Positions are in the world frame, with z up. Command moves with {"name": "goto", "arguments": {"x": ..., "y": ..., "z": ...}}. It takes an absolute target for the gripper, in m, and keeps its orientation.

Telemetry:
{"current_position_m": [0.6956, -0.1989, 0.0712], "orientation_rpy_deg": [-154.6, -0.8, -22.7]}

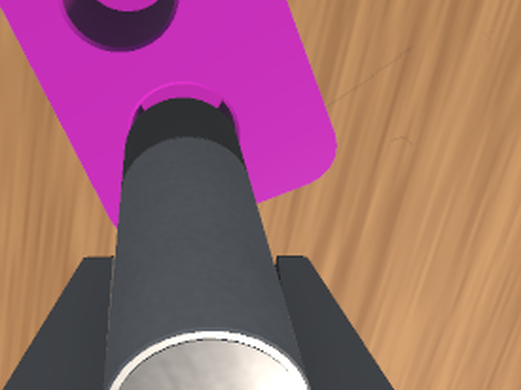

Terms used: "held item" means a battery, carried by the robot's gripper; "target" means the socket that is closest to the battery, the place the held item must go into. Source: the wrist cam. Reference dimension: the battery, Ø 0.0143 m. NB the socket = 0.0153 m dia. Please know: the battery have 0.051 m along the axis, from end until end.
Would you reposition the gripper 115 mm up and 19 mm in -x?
{"name": "goto", "arguments": {"x": 0.6766, "y": -0.1989, "z": 0.1862}}
